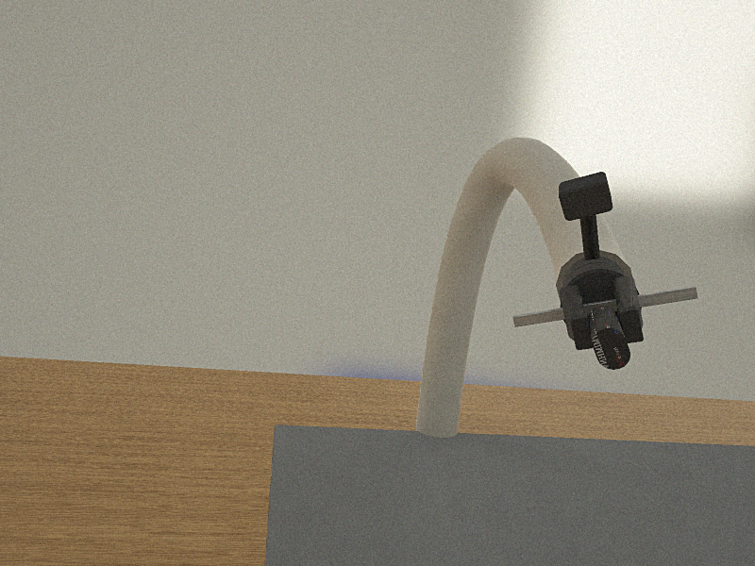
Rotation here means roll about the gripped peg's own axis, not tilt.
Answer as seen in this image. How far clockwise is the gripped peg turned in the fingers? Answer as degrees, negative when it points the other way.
-8.7
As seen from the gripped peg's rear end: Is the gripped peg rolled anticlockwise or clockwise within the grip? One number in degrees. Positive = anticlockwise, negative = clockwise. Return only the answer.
-8.7
